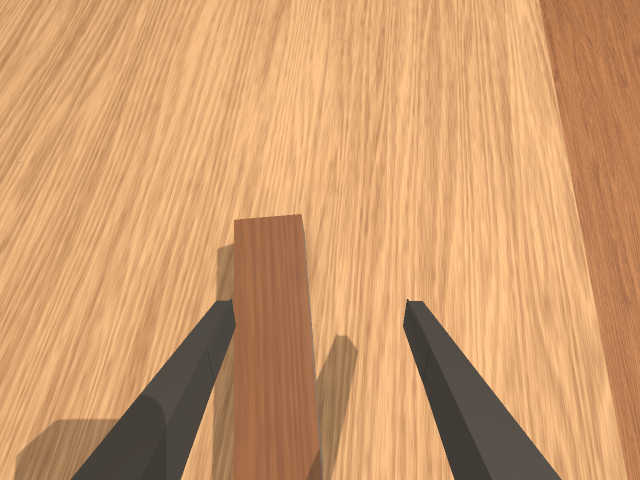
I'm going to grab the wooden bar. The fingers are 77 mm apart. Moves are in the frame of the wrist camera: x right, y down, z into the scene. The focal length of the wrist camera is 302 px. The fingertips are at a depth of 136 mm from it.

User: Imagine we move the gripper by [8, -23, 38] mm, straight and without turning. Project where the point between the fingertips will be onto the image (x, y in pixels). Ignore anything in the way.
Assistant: [333, 257]

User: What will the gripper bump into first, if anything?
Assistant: The wooden bar

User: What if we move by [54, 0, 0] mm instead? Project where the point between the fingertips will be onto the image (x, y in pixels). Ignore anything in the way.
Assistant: [439, 312]

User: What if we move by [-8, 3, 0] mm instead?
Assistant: [302, 319]
